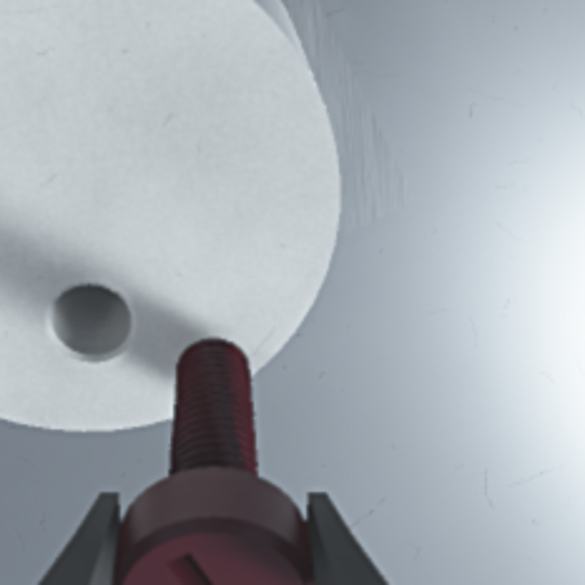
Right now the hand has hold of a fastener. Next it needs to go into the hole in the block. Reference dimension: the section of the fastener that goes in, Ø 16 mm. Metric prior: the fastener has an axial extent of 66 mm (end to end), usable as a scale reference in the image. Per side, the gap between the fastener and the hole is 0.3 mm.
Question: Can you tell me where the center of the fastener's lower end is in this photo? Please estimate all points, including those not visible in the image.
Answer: (213,368)
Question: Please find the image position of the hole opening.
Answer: (90,323)
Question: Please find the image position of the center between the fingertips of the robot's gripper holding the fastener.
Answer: (213,517)
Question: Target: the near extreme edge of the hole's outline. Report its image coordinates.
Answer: (93,286)
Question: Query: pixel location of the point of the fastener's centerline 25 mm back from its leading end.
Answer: (213,439)
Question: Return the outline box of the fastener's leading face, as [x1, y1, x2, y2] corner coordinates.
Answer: [179, 338, 247, 397]
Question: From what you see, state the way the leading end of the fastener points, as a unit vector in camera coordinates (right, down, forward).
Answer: [0.00, -0.46, 0.89]
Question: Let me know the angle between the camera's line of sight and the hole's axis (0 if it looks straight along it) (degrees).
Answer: 29 degrees
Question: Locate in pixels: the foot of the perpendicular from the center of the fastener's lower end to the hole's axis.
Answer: (90,323)
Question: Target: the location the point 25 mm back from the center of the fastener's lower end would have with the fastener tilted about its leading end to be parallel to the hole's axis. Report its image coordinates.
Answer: (213,439)
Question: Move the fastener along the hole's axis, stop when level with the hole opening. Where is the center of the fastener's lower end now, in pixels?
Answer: (213,368)
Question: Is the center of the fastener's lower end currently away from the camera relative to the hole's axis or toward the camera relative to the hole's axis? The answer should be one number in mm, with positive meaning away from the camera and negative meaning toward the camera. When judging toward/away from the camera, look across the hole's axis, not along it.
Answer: 7.5
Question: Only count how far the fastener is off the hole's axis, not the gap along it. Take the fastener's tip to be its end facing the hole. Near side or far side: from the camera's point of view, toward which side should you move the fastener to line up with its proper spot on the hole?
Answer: Near side
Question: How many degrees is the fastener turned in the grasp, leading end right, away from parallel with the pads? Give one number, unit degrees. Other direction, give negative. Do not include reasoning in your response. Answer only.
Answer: 0
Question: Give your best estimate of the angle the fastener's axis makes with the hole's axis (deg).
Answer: 0 degrees
